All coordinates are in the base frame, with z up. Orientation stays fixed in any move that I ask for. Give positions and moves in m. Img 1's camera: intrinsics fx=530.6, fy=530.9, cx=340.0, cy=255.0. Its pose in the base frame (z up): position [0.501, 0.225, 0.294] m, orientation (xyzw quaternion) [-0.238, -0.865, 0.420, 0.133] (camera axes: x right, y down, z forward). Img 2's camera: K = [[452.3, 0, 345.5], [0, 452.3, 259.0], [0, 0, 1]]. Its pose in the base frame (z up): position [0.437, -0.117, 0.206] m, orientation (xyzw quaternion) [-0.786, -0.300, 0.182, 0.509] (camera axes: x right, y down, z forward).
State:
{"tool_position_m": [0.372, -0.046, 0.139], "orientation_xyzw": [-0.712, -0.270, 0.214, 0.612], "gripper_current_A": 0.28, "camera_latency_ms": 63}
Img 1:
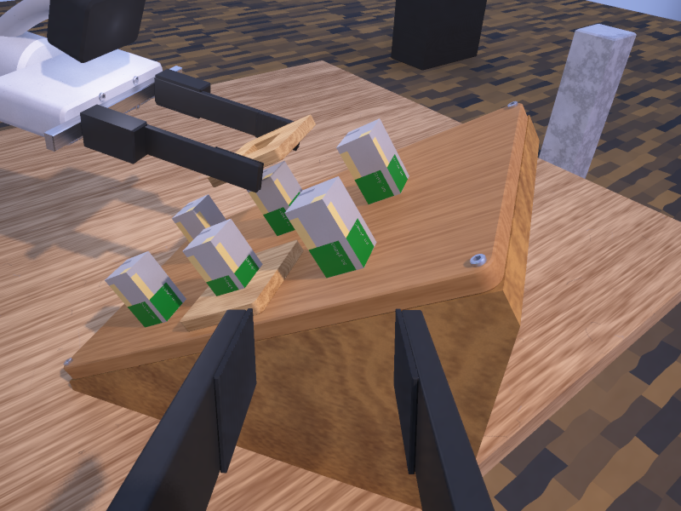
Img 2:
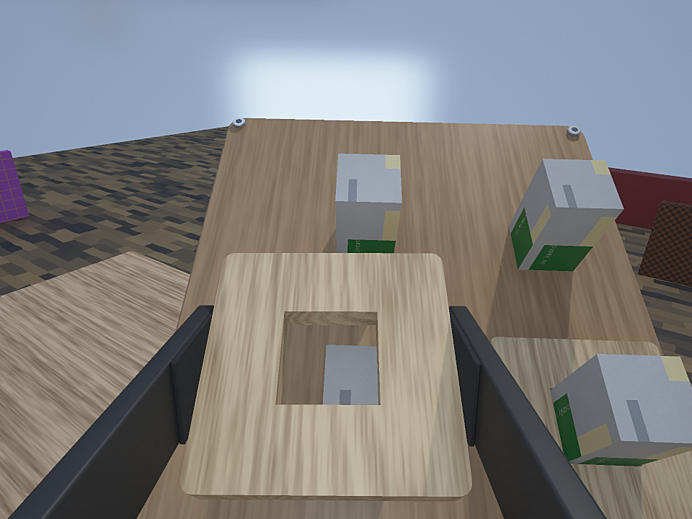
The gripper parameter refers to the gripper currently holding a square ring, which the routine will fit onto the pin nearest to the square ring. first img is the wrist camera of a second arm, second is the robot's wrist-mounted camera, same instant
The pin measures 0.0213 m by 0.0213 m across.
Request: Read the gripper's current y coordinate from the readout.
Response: -0.046
